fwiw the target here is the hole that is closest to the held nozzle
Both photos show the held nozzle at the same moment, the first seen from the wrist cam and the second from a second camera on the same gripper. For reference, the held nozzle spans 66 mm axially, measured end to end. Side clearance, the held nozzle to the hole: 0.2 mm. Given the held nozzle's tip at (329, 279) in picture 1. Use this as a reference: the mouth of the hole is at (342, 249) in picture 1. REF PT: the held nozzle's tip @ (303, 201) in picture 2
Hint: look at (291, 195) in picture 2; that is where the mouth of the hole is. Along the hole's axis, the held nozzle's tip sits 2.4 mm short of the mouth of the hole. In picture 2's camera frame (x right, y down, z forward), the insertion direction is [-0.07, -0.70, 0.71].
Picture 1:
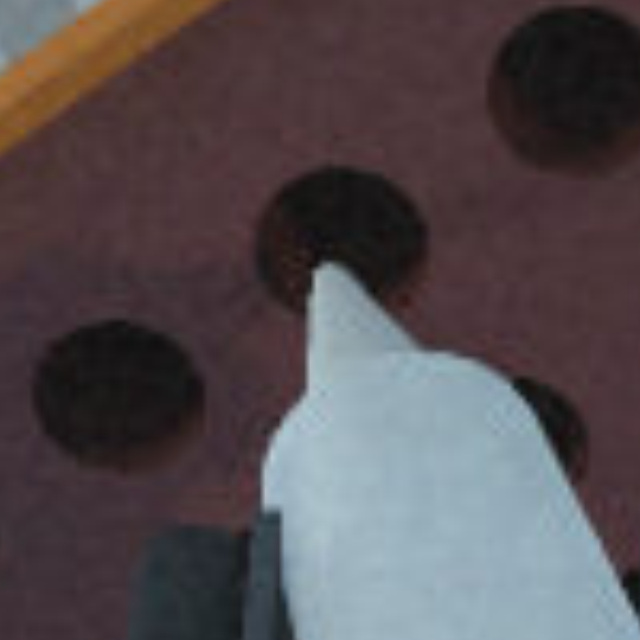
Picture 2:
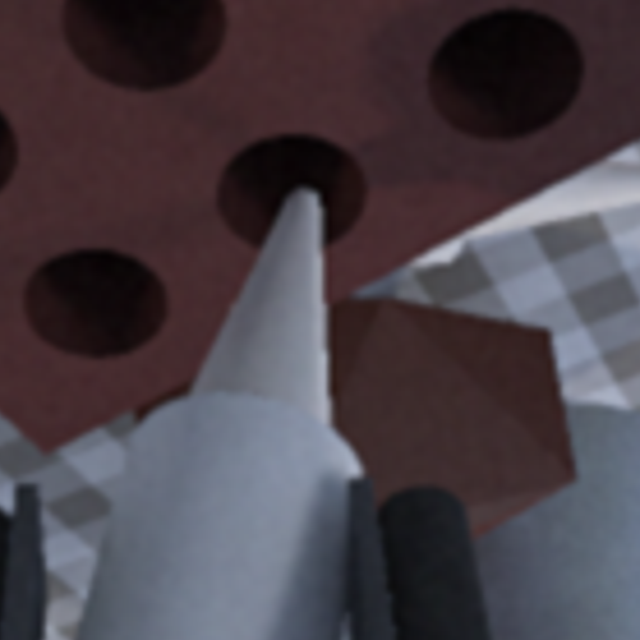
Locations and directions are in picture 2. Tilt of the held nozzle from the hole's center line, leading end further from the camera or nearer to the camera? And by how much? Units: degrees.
0°
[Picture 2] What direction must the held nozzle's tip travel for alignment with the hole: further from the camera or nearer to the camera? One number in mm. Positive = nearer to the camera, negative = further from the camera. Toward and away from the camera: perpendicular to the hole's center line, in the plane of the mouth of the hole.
-1.1
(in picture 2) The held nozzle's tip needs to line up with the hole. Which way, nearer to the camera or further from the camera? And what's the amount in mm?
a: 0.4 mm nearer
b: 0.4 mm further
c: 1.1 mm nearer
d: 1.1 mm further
d
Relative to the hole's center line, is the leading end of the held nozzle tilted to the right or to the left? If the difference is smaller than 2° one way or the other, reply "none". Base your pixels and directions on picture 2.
Right
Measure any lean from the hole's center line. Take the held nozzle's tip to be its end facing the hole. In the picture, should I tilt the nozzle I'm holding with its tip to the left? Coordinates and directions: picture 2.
Yes
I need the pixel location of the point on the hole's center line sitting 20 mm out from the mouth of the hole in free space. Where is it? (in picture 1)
(329, 379)
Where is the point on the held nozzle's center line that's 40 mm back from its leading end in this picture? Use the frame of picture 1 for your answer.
(437, 564)
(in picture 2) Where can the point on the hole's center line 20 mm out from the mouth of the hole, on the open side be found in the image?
(305, 362)
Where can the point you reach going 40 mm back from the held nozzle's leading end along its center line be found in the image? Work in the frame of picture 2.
(221, 586)
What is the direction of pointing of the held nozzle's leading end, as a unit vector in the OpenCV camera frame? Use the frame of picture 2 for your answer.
[0.12, -0.71, 0.70]
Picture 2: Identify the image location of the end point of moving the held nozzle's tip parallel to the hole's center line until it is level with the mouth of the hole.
(302, 183)
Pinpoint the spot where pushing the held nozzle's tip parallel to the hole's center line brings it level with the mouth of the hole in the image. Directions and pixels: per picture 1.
(331, 265)
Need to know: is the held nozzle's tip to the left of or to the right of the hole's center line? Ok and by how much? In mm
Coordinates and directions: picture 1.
Left, 0.6 mm
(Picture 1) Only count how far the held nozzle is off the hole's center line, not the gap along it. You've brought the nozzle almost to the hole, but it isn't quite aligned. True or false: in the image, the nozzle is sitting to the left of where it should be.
True
